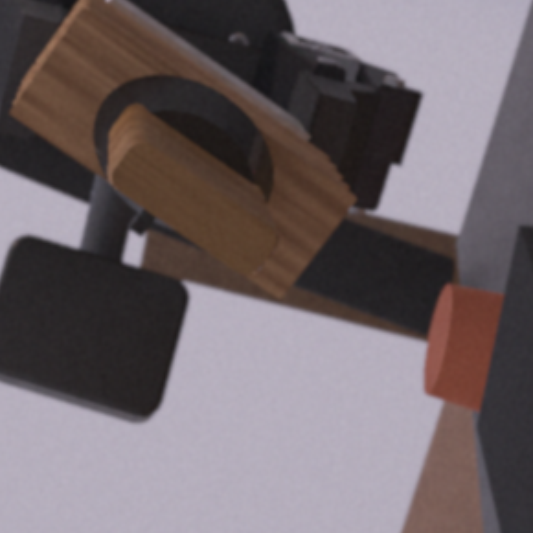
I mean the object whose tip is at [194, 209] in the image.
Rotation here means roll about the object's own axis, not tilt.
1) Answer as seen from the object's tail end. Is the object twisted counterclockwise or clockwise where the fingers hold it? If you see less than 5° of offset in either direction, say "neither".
Counterclockwise
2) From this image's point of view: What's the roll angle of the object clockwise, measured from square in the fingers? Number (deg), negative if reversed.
20
